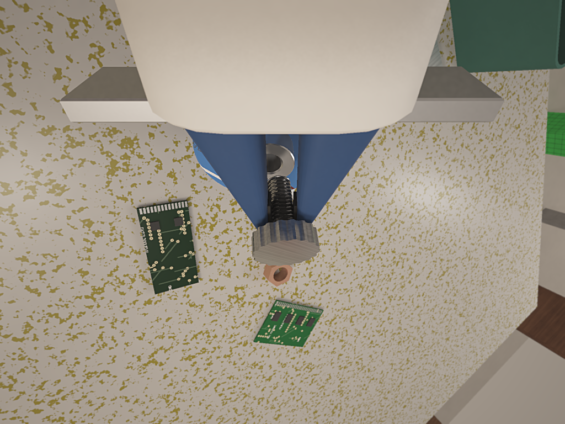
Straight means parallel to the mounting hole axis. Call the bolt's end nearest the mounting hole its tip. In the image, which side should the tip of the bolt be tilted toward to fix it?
Right
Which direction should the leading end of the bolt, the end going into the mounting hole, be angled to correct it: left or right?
right
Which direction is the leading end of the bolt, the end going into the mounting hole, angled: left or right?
left
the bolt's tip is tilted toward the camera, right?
yes
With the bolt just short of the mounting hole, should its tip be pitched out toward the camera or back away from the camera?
Back away from the camera
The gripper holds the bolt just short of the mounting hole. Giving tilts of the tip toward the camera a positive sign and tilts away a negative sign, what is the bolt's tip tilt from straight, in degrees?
+9°
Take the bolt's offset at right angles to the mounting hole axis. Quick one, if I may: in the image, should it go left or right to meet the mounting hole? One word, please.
left
